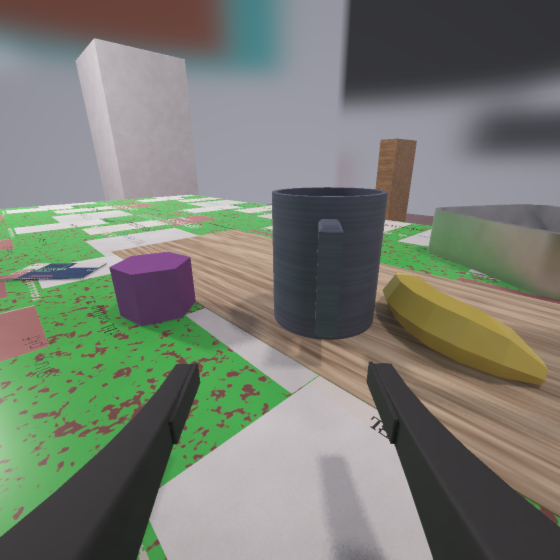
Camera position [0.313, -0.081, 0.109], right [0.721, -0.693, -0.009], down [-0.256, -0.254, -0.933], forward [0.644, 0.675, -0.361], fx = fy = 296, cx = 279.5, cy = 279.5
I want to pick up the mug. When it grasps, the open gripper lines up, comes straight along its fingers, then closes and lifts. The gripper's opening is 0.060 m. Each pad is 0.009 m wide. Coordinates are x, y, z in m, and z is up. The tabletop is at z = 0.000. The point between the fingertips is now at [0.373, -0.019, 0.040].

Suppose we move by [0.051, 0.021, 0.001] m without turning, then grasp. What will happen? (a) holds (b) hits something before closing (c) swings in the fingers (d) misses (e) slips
d
